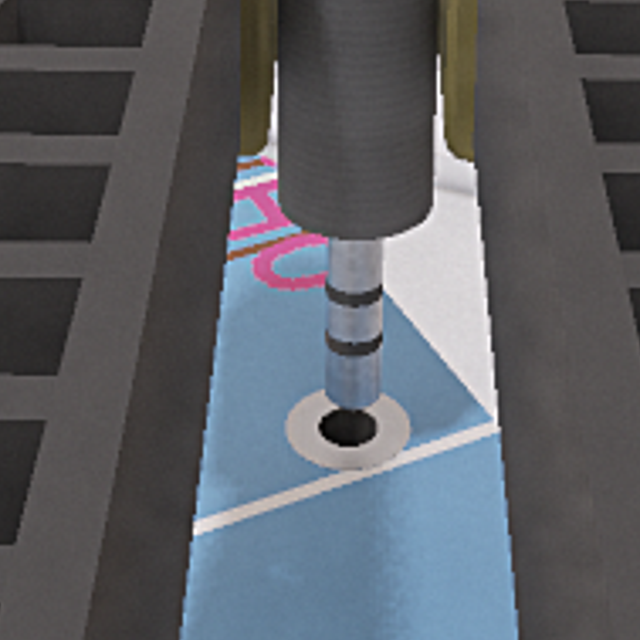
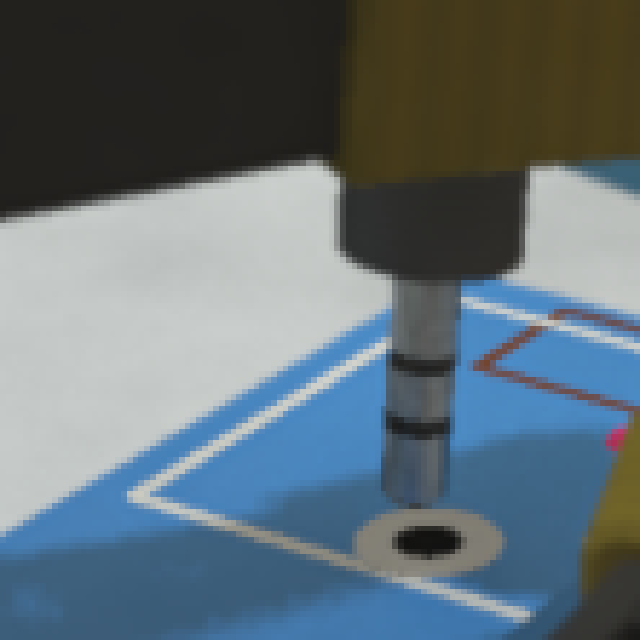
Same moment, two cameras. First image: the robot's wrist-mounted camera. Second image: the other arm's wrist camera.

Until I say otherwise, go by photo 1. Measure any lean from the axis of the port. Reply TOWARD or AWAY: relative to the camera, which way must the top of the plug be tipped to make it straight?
TOWARD
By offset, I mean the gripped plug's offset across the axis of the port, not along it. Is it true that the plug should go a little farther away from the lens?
Yes
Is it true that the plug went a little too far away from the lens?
No
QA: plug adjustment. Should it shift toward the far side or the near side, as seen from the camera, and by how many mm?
Far side, 1.0 mm
